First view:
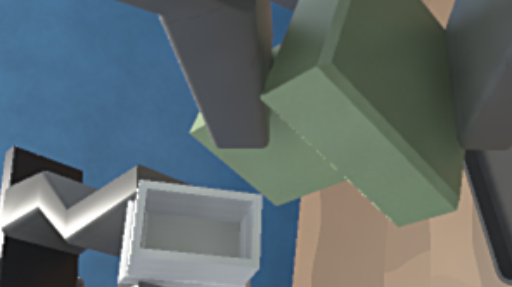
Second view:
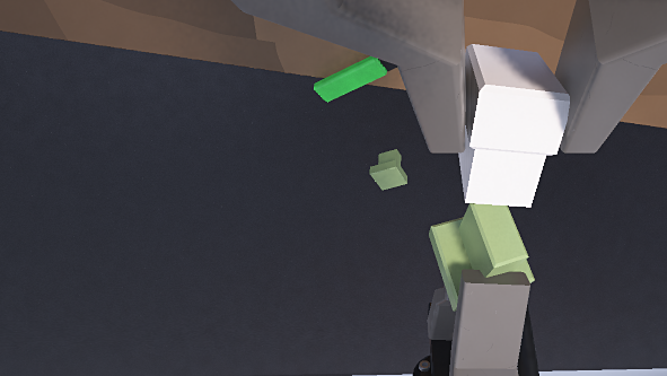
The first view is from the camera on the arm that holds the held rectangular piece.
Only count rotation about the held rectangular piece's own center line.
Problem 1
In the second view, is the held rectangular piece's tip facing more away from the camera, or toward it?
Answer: Toward
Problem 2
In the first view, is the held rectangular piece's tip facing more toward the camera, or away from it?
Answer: Away
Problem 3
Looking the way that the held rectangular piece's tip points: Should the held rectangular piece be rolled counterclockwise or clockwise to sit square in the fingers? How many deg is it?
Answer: 19° counterclockwise
